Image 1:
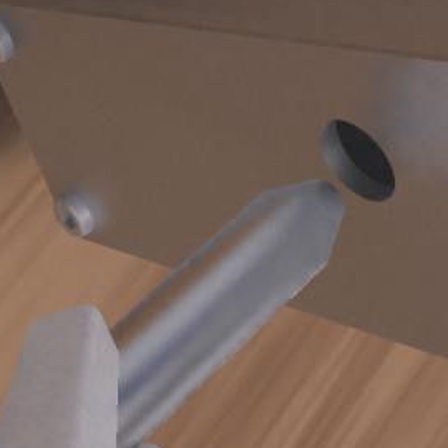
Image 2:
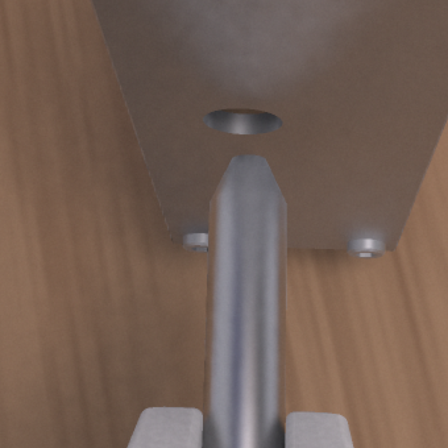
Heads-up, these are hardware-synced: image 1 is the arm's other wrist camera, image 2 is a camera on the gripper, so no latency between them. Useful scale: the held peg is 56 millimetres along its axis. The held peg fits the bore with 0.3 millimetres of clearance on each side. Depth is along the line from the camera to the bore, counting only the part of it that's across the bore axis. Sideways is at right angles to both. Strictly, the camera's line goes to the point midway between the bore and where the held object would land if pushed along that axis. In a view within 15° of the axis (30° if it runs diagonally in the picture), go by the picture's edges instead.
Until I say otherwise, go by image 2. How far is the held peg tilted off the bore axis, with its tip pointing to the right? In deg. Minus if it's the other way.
-2
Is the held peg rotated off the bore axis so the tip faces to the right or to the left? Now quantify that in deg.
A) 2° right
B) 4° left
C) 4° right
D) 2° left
D
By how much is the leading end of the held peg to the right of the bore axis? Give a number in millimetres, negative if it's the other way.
1.0
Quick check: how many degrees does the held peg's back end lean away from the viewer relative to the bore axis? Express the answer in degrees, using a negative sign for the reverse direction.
0
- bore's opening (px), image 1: [356, 160]
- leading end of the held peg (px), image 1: [328, 195]
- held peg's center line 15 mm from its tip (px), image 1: [227, 289]
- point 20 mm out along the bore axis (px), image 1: [221, 278]
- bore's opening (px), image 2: [242, 121]
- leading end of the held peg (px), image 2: [248, 159]
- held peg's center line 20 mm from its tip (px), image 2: [245, 325]
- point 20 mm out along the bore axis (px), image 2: [234, 283]
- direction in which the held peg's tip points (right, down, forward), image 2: [0.00, -0.93, 0.38]
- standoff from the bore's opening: 4.9 mm
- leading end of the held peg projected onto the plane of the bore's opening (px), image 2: [250, 122]
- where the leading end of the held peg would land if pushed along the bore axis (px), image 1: [359, 168]
